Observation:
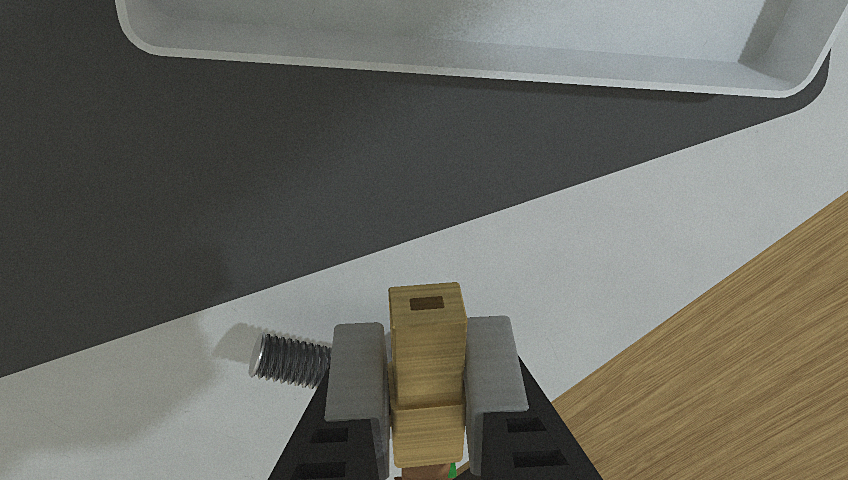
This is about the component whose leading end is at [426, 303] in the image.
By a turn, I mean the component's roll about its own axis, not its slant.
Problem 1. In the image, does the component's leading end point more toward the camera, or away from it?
toward
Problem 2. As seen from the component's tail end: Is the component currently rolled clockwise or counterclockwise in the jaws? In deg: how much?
clockwise, 4 degrees
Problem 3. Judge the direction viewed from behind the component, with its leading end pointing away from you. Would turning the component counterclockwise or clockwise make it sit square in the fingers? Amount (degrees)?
counterclockwise, 4 degrees
